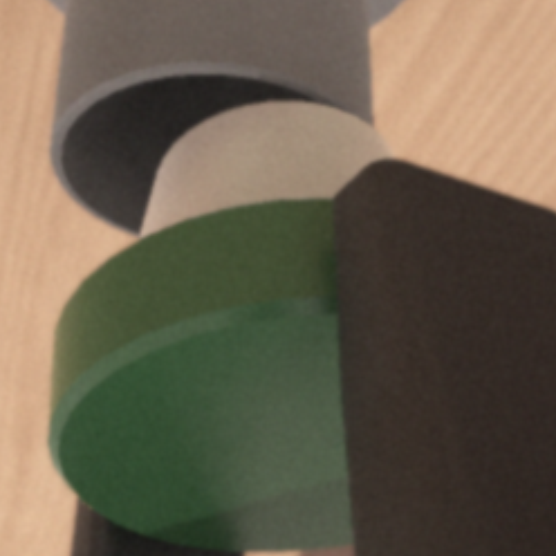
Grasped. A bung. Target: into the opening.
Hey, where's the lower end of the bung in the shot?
[277, 189]

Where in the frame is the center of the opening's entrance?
[213, 170]

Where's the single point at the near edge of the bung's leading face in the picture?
[281, 101]

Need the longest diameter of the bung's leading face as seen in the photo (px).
243 px

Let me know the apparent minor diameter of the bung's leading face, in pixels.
160 px

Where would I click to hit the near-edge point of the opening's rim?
[211, 73]

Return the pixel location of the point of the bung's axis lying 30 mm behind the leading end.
[300, 428]

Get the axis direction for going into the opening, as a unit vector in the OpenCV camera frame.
[0.00, -0.87, 0.49]

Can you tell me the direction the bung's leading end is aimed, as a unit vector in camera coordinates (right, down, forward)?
[-0.07, -0.80, 0.60]

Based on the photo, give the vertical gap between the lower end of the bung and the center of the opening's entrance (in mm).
3.5 mm

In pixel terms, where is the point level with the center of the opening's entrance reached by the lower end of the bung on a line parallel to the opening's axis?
[277, 162]

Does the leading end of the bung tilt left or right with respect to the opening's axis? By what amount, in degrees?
Left, 3.8 degrees

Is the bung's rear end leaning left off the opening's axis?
No

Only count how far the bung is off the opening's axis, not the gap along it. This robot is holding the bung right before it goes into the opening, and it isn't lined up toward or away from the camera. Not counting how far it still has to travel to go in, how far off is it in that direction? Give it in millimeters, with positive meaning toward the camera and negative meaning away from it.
+1.7 mm

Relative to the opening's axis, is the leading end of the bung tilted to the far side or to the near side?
Far side

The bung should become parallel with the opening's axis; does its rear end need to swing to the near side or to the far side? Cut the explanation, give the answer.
Far side
